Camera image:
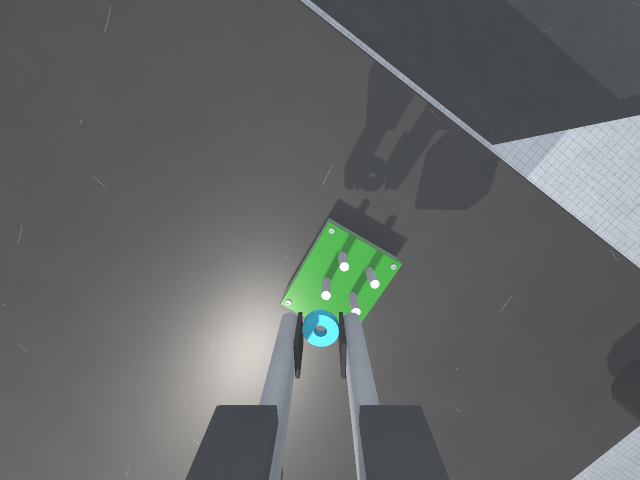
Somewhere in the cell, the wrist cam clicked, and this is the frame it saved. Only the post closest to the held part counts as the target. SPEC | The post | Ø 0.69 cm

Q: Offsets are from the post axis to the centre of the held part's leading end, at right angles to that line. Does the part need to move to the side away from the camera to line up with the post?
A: Yes
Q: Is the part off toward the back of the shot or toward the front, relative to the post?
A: Toward the front
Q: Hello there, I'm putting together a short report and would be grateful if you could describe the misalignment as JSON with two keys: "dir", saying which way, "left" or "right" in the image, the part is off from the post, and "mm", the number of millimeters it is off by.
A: {"dir": "left", "mm": 2.6}
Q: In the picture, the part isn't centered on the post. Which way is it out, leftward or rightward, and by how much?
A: Leftward, 2.6 mm
